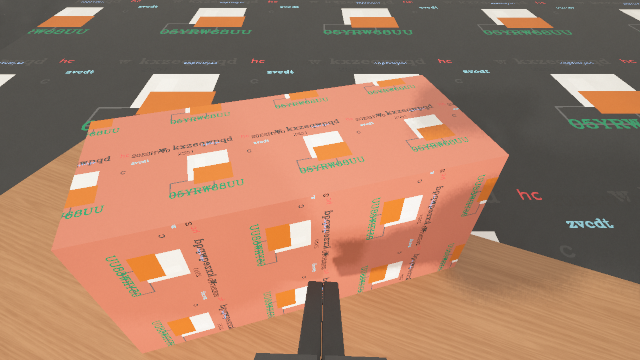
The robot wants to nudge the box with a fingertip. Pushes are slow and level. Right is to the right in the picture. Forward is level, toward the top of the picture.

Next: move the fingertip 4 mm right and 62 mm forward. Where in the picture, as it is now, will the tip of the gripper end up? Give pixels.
(329, 199)

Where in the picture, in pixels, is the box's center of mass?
(293, 202)

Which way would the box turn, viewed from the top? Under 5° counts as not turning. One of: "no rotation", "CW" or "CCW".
CCW
